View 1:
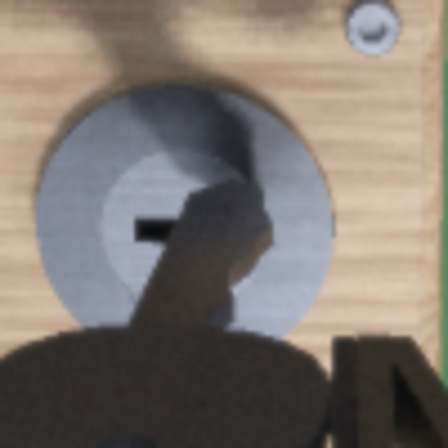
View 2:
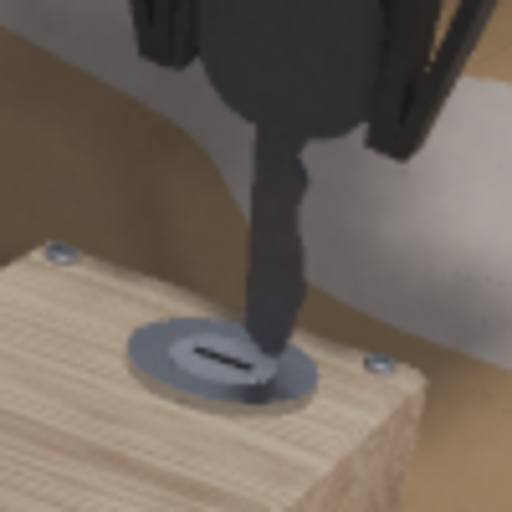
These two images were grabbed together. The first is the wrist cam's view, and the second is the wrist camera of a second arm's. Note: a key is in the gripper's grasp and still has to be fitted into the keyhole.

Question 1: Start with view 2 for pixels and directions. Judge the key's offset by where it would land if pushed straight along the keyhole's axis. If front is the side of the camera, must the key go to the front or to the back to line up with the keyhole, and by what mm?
To the front, 1.8 mm.

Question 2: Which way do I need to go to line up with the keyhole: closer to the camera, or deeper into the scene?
Closer to the camera.

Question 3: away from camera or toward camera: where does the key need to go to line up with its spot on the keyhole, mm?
toward camera, 1.8 mm

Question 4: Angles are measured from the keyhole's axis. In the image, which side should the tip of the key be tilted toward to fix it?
Left

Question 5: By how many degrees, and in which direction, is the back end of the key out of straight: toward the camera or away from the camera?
2°, toward the camera

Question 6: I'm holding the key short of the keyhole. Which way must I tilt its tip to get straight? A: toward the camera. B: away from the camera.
A

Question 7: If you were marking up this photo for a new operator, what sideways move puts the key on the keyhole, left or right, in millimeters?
Left, 6.4 mm

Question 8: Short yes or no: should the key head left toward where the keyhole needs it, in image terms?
Yes
